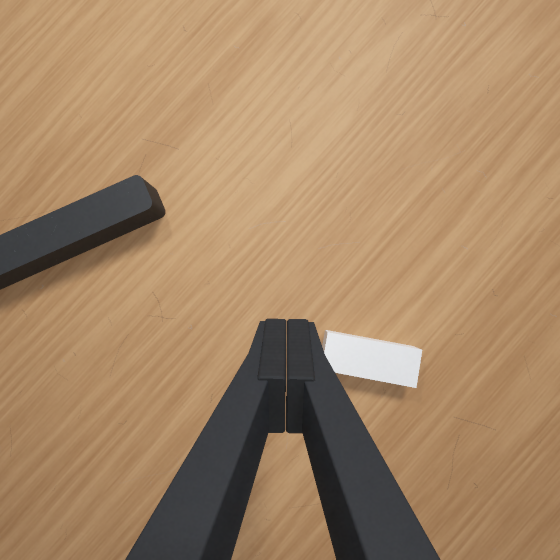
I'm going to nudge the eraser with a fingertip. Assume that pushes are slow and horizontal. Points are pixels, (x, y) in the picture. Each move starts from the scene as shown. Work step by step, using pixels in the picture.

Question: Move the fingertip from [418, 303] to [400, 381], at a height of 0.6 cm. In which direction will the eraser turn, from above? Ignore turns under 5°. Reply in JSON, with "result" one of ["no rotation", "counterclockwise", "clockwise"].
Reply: Center of mass: [368, 357]
Looking along the push, its line passes 2.3 cm left of the center of mass.
Pushing on the left turns it clockwise.
Answer: {"result": "clockwise"}

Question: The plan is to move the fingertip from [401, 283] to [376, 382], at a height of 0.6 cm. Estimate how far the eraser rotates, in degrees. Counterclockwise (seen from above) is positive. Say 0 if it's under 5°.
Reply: Center of mass: [368, 357]
Looking along the push, its line passes 0.8 cm left of the center of mass.
Pushing on the left turns it clockwise.
Answer: -55

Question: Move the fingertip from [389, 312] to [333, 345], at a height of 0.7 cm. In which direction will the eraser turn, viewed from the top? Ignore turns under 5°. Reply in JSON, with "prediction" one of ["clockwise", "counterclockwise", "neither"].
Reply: Center of mass: [368, 357]
Looking along the push, its line passes 1.8 cm right of the center of mass.
Pushing on the right turns it counterclockwise.
Answer: {"prediction": "counterclockwise"}
